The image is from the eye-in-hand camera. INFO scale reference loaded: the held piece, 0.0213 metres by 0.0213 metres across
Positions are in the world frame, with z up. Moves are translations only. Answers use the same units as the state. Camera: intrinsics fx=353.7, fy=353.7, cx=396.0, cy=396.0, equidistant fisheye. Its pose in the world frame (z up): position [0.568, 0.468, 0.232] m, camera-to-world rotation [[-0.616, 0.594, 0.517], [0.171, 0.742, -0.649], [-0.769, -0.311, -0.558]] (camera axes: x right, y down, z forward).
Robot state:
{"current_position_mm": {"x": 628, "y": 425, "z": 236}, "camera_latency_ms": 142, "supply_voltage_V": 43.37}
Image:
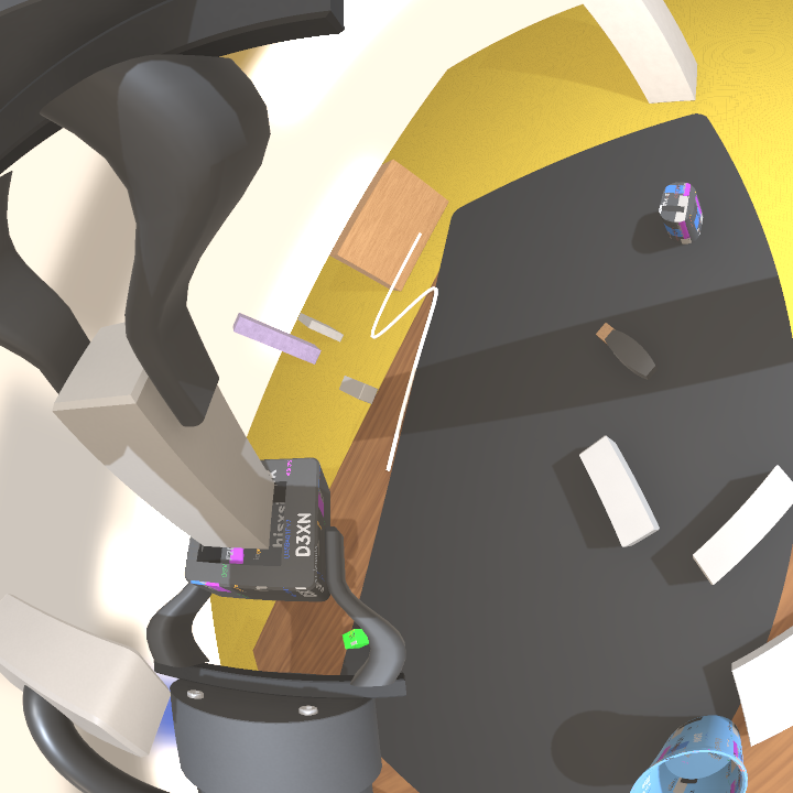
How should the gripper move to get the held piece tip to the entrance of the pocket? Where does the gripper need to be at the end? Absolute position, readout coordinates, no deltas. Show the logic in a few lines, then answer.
Now at {"x": 628, "y": 425, "z": 236}
Move by {"x": 2, "y": 1, "z": -1}
x: 628 + 2 = 630
y: 425 + 1 = 426
z: 236 - 1 = 235
=> {"x": 630, "y": 426, "z": 235}
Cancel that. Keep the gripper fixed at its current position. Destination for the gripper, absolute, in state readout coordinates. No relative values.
{"x": 628, "y": 425, "z": 236}
